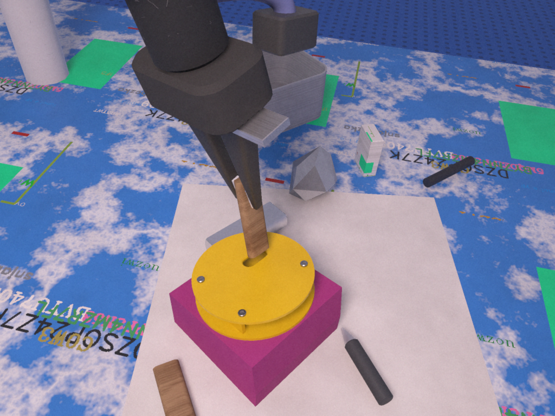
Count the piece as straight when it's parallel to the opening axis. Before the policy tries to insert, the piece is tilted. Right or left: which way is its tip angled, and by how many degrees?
Right, 3 degrees
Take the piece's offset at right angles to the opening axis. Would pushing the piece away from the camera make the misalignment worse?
Yes
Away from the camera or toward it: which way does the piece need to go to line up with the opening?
toward
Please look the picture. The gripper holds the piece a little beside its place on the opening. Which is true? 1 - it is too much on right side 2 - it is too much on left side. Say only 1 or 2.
1
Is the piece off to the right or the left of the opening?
It's off to the right.
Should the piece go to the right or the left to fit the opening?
It should go to the left.
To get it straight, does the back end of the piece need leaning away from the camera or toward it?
Toward the camera
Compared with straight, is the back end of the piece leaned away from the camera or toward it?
Away from the camera
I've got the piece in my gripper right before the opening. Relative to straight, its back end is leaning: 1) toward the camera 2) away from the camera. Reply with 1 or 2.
2
